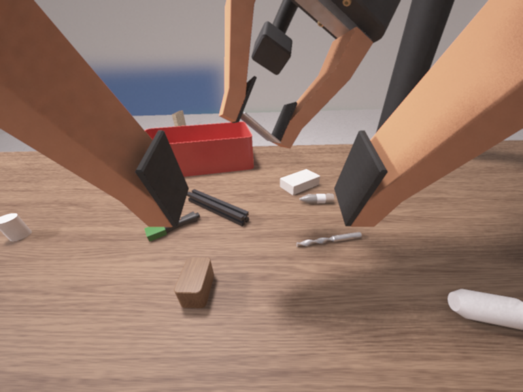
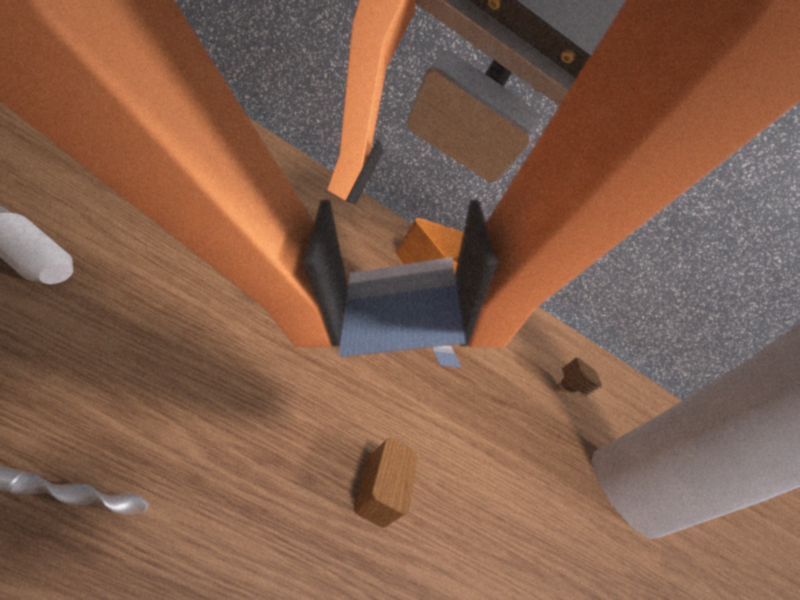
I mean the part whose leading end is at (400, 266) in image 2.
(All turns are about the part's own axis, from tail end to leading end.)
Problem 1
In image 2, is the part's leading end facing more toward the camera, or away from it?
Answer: Away
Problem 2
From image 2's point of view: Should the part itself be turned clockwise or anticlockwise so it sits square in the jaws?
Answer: Clockwise
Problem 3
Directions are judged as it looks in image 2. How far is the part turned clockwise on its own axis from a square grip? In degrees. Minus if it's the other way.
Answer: -12
